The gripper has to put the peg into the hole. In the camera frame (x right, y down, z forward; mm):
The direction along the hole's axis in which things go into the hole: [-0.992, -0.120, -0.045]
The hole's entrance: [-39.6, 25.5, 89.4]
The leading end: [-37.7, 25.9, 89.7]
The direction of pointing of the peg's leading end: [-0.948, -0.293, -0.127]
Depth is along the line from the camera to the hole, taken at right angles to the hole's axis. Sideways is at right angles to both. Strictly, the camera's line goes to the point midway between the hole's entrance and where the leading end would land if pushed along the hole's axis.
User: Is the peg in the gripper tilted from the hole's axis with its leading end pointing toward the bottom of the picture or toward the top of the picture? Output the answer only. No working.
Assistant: Up
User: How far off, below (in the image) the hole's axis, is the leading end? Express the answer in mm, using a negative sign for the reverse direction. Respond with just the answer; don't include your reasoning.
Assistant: 0.1
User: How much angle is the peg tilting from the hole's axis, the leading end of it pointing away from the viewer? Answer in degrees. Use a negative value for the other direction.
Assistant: -8
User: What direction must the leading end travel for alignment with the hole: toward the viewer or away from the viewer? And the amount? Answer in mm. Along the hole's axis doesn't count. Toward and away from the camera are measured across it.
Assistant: Toward, 0.2 mm
